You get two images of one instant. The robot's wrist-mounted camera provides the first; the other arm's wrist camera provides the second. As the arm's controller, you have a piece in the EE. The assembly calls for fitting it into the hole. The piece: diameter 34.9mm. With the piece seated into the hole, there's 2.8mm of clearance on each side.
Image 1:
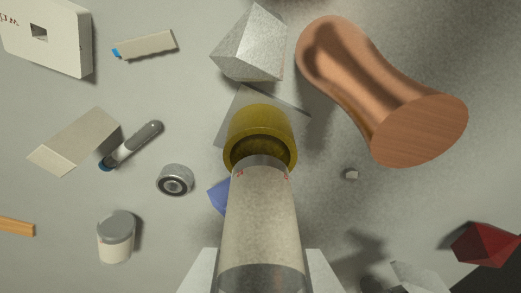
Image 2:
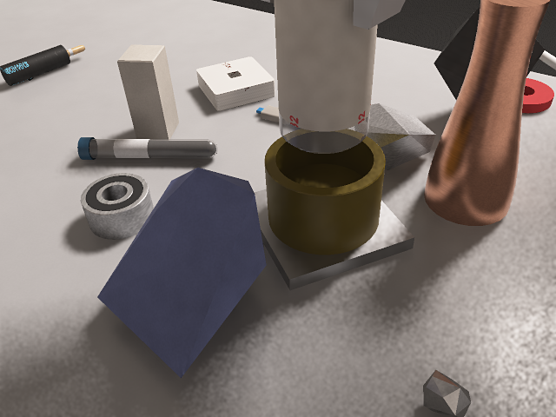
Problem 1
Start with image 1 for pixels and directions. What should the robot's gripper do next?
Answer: It's lined up and straight, so push it straight in.
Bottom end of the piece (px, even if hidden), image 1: (260, 174)
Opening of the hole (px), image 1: (260, 159)
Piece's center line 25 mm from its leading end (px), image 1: (260, 208)
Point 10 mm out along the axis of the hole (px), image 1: (260, 169)
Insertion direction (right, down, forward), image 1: [0.00, -0.61, 0.79]
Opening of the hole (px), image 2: (324, 157)
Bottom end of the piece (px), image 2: (323, 131)
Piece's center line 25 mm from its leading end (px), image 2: (324, 73)
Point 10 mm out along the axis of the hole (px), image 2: (324, 137)
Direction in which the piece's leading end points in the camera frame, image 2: [0.04, 0.76, 0.65]
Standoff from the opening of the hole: 13 mm
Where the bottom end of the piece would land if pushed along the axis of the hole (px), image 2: (323, 158)
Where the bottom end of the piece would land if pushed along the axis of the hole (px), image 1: (260, 160)
